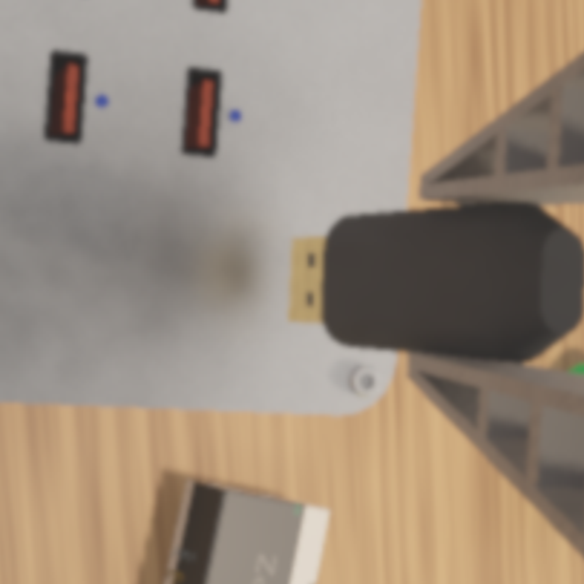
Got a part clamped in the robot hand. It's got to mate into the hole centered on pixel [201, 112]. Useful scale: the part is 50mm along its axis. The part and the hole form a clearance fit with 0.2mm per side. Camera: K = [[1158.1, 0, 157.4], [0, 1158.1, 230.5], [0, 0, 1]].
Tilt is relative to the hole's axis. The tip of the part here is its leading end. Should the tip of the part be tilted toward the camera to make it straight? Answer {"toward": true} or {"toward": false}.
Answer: {"toward": false}

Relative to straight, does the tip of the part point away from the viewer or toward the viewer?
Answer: toward

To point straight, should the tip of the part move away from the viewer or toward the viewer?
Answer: away

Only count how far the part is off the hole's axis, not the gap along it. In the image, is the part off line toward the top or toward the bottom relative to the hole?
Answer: Toward the bottom

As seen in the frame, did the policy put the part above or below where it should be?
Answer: Below

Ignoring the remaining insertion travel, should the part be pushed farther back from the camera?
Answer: No.

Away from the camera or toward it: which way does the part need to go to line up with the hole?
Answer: toward
